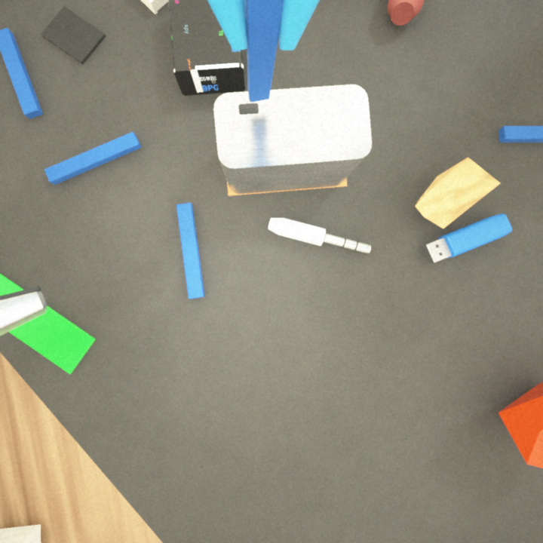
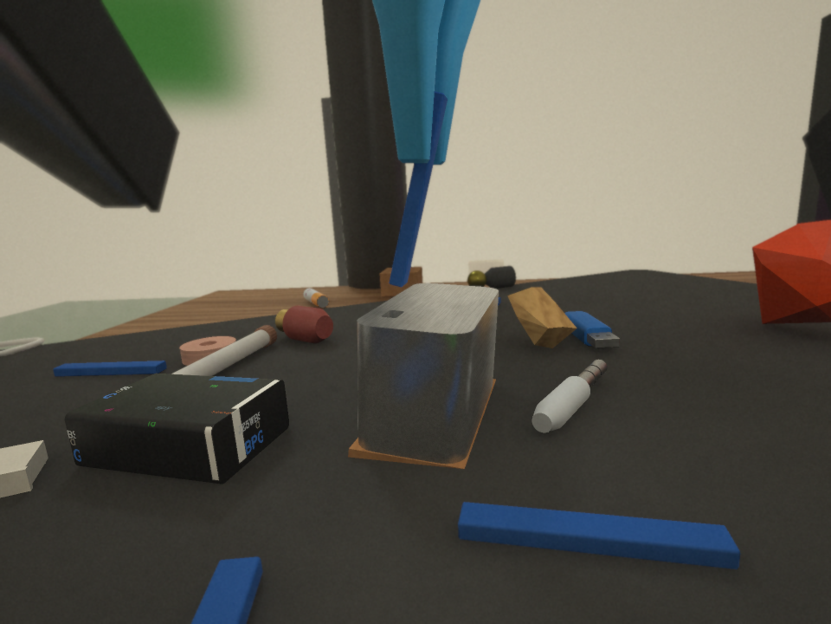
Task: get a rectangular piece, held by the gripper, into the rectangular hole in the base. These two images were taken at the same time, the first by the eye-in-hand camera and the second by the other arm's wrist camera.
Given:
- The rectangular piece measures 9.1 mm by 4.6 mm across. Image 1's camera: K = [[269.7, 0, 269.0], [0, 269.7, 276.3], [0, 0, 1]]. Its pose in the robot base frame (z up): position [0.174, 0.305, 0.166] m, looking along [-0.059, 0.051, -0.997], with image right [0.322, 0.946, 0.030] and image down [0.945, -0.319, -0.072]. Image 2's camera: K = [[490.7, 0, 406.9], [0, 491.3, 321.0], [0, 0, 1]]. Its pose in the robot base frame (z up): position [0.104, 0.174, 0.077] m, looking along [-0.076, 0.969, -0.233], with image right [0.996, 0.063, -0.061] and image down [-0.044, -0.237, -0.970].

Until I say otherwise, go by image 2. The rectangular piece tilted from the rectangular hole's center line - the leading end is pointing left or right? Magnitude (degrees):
left, 11°

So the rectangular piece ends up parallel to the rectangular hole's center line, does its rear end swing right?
no

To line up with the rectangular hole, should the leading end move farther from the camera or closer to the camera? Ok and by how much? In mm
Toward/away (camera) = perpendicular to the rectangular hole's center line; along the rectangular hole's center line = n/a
closer, 4.6 mm

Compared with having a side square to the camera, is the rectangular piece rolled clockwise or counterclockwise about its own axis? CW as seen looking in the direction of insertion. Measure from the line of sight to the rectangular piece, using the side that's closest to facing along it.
clockwise

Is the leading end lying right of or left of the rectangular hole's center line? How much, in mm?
right, 1.6 mm

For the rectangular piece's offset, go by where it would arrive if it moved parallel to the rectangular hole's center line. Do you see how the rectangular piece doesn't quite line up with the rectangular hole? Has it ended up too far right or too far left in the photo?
It's ended up too far right.

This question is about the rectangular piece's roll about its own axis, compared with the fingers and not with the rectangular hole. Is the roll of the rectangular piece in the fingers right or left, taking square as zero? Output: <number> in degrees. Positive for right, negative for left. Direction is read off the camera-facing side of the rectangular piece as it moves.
10

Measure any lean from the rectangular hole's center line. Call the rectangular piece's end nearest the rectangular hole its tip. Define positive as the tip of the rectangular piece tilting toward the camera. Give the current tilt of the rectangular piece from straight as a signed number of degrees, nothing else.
-3

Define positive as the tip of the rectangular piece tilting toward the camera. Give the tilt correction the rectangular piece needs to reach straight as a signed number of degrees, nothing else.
3

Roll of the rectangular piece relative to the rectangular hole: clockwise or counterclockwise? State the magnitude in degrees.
counterclockwise, 6°
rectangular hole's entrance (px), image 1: (248, 108)
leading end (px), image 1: (258, 95)
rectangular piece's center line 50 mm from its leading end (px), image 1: (263, 10)
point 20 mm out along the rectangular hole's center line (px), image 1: (246, 78)
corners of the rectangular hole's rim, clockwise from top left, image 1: (238, 104), (258, 102), (259, 113), (239, 115)
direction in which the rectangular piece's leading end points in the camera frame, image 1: [-0.07, -0.21, 0.98]
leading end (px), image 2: (398, 283)
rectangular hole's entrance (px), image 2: (393, 314)
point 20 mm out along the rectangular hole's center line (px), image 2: (393, 251)
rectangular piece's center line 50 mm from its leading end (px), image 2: (432, 122)
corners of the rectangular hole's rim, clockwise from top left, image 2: (380, 316), (390, 310), (405, 311), (396, 318)
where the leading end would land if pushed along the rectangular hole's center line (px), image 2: (397, 310)
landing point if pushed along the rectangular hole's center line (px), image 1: (258, 108)

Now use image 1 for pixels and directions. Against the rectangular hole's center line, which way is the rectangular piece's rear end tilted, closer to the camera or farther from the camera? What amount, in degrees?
closer, 12°

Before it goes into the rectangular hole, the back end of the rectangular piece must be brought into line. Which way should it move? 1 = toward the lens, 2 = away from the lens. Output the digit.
2

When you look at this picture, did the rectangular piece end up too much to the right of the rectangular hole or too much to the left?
right

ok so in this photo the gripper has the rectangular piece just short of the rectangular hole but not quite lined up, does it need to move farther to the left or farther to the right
farther to the left
